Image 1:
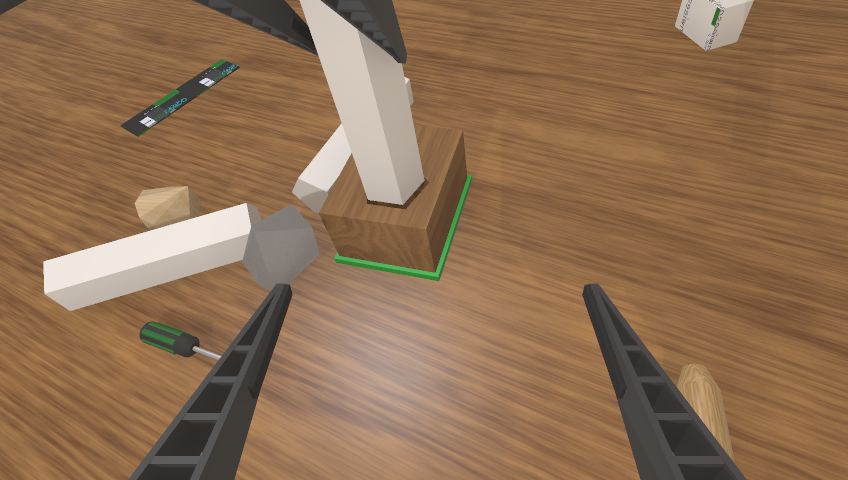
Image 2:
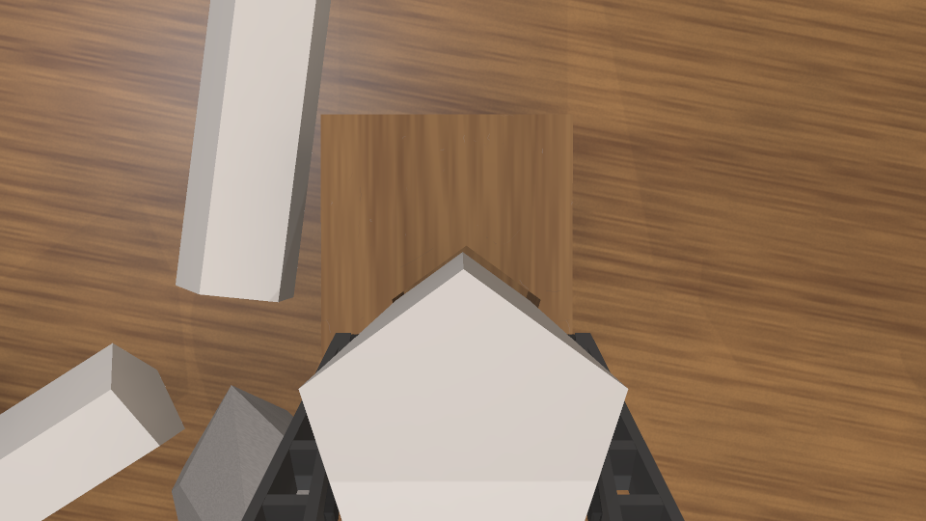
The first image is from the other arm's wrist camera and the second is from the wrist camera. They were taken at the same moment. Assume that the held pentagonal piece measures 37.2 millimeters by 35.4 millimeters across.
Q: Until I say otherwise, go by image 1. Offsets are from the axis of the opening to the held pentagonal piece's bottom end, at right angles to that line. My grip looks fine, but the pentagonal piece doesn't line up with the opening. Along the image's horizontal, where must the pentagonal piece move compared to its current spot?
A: To the right of it.

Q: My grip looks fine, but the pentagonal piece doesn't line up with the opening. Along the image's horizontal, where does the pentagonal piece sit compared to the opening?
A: To the left of it.

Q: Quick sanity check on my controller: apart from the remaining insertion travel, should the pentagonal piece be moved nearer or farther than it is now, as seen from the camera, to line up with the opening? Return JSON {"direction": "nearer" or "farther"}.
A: {"direction": "nearer"}

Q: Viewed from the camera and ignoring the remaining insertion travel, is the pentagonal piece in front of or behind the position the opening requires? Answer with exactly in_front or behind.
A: behind

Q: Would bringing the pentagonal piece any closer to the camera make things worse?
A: No
